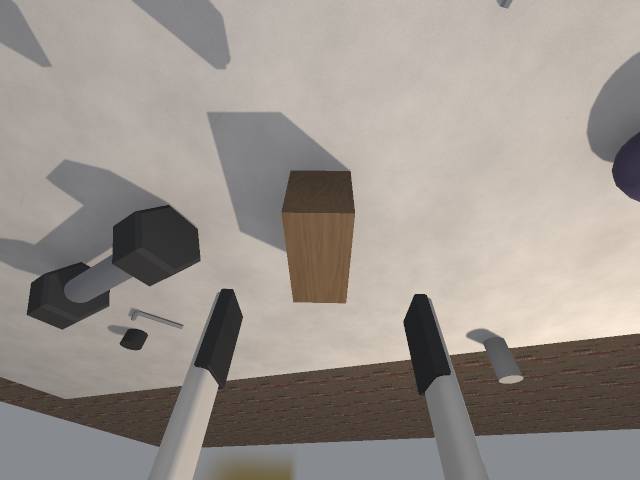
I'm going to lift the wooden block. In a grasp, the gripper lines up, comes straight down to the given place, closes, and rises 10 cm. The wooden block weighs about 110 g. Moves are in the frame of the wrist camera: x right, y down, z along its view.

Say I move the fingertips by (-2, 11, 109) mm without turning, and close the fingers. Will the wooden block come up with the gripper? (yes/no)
yes

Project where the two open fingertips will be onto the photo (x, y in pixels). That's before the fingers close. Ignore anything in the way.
(274, 286) and (363, 288)

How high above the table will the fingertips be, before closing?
29 mm
